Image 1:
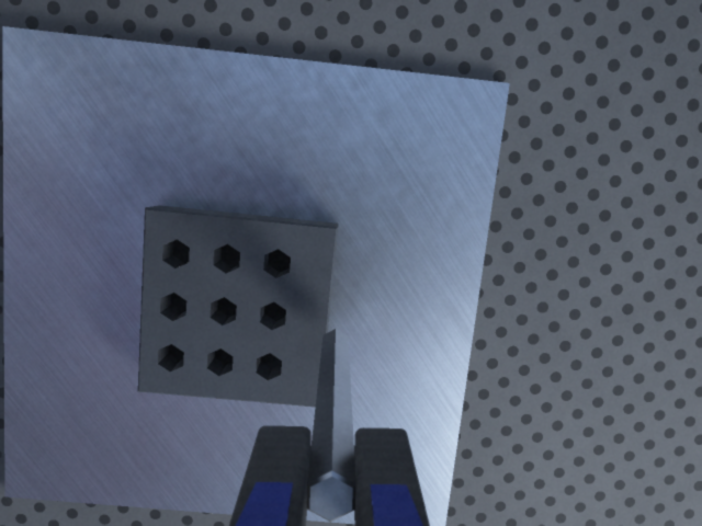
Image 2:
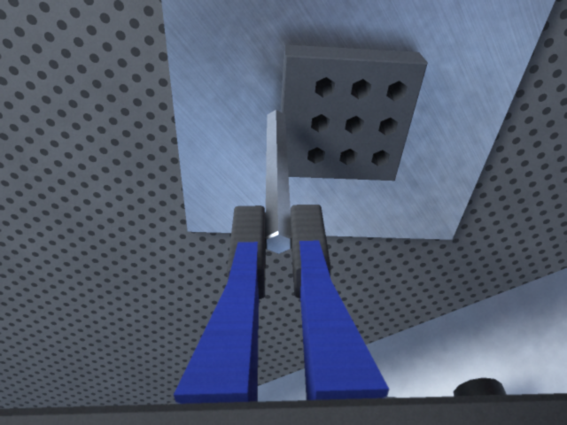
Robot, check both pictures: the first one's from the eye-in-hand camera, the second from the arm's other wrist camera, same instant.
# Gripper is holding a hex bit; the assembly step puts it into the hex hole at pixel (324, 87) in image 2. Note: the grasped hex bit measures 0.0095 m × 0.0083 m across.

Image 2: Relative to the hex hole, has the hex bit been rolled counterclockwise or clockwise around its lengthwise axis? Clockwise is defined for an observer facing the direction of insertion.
Counterclockwise
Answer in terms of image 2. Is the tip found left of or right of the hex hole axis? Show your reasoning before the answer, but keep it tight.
Tip at (276, 118), hex hole at (324, 87)
Gap along the axis ≈ 6.9 mm
Pushed straight in, it lands at (276, 112)
Its miss has a component of 51.6 px left
Scale that way ≈ 2.13 px/mm
Offset = 51.6 / 2.13 = 24.2 mm
So: Left
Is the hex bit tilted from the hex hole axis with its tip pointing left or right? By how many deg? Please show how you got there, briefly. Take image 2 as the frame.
Tip at (276, 118)
50 mm back along its center line: (277, 179)
If it were straight, that would be at (277, 179)
The difference has a component of 0.0 px right
At about 2.68 px/mm, that's 0.0 / 2.68 = 0.0 mm
Its tail end leans asin(0.0 / 50) = 0° that way
So: 0°
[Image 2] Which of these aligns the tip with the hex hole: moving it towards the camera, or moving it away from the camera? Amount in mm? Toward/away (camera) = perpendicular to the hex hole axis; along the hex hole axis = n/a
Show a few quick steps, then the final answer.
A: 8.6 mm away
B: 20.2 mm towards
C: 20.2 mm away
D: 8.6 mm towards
Image 2: tip at (276, 118), hex hole at (324, 87)
Image 1: tip at (335, 341), hex hole at (268, 366)
Let g be the gap along the axis, d the offset away from image 2's camera, and s the offset to the right in image 2
s ≈ -24.2 mm
In image 2 it looks 7.2 mm out along the axis: 0.4 g + 0.91 d + 0.14 s = 7.2
In image 1 it looks -14.7 mm out along the axis: 0.37 g - 0.83 d + 0.42 s = -14.7
Solving: g = 7.0 mm, d = 8.6 mm
So: D
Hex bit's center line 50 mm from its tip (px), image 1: (333, 408)
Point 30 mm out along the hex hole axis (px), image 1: (254, 404)
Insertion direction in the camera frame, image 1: [-0.02, -0.16, 0.99]
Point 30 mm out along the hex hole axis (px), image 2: (332, 116)
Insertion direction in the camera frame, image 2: [-0.02, -0.63, 0.78]
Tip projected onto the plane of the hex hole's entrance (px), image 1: (335, 335)
